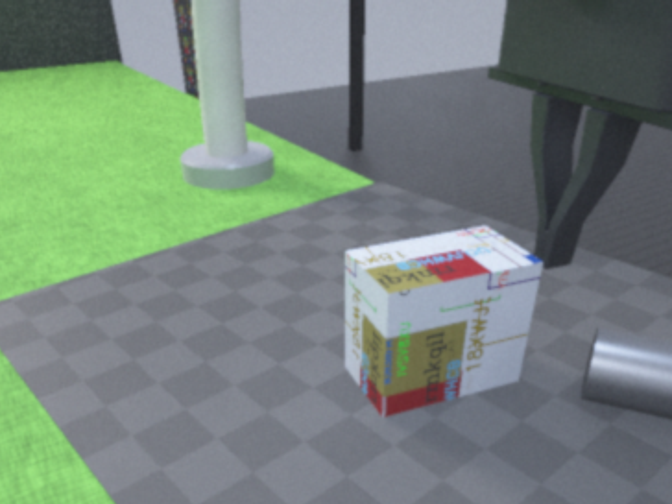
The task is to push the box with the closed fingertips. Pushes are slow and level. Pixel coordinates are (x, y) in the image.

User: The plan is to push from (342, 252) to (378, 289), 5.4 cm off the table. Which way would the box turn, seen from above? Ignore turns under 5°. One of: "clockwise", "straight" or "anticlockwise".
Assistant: anticlockwise
